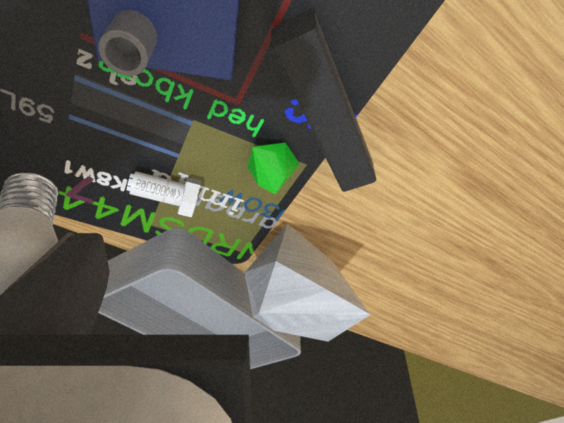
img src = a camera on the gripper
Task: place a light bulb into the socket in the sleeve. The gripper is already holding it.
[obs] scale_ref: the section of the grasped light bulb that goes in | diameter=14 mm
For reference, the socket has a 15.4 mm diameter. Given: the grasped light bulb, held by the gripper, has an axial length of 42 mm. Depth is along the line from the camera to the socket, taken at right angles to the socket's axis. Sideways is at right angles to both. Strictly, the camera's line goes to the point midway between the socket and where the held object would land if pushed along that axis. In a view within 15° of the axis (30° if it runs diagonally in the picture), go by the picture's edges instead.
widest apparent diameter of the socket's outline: 40 px
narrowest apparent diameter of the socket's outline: 29 px
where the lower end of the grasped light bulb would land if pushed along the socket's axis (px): (115, 46)
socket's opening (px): (123, 54)
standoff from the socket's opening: 89 mm
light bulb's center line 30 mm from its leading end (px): (10, 275)
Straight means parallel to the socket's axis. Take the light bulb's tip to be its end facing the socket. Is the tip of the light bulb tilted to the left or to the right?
The tip is tilted to the left.
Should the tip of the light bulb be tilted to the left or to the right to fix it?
The tip should be tilted to the right.
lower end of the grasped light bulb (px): (31, 189)
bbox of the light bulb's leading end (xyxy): [4, 171, 57, 205]
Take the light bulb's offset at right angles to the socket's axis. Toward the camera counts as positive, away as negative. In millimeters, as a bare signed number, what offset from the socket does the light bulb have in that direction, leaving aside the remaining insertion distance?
1
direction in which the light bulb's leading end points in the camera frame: [-0.22, -0.73, 0.65]
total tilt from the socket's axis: 12.9 deg
